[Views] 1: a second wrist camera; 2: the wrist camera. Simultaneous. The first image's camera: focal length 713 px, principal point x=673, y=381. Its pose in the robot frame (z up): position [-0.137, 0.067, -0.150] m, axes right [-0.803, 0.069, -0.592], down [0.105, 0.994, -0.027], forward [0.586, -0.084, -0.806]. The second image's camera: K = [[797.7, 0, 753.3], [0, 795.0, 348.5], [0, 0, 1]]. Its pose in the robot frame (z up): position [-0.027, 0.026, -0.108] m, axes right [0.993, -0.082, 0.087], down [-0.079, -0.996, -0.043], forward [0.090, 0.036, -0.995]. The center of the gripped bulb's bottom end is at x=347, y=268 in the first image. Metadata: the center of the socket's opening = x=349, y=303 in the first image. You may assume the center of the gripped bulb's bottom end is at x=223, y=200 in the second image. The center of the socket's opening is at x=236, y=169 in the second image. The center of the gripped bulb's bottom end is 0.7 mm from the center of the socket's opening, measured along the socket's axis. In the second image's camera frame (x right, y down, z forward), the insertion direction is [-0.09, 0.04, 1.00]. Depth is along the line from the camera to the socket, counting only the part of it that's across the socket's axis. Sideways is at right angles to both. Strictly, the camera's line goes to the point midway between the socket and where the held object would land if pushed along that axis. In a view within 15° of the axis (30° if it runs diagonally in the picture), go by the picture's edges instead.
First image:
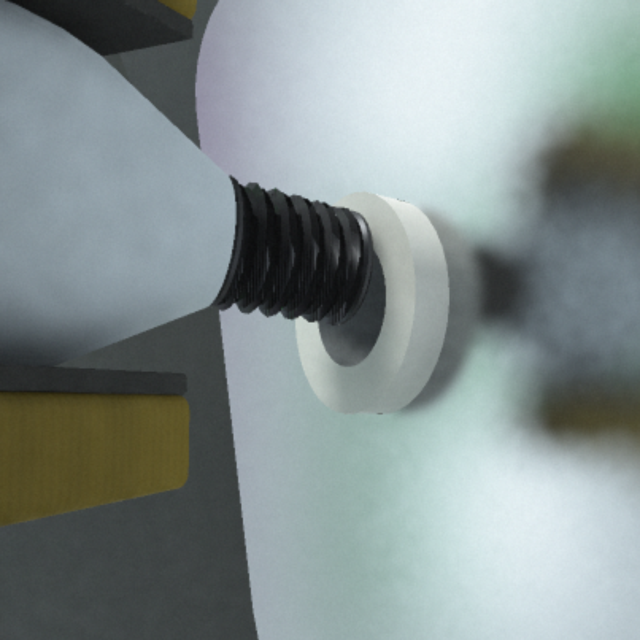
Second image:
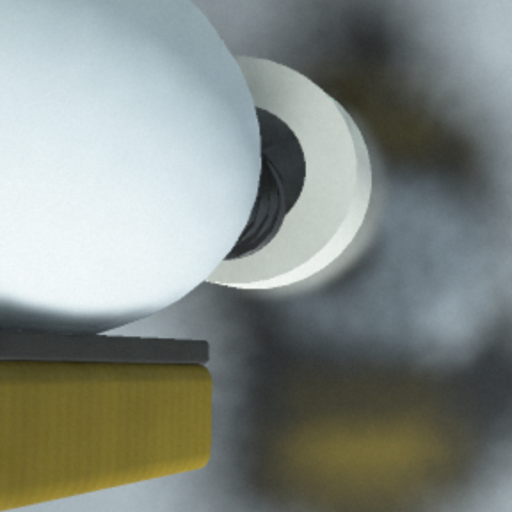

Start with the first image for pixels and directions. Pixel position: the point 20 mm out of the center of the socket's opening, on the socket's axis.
x=107, y=273
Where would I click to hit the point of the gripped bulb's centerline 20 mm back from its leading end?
x=95, y=217
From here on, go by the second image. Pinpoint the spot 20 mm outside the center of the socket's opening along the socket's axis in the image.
x=82, y=95
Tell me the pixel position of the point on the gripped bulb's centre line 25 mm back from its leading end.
x=36, y=138
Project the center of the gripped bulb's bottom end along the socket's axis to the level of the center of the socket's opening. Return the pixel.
x=227, y=202
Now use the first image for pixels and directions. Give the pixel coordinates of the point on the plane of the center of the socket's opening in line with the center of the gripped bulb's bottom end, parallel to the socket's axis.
x=354, y=270
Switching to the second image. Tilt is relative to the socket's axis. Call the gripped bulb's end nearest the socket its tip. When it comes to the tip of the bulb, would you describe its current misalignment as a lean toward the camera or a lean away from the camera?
Away
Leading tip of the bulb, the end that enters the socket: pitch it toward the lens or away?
Toward the lens
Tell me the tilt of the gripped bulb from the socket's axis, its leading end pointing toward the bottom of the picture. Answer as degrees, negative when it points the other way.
-1
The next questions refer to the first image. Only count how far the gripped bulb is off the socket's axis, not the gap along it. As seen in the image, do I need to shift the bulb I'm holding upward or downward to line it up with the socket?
downward
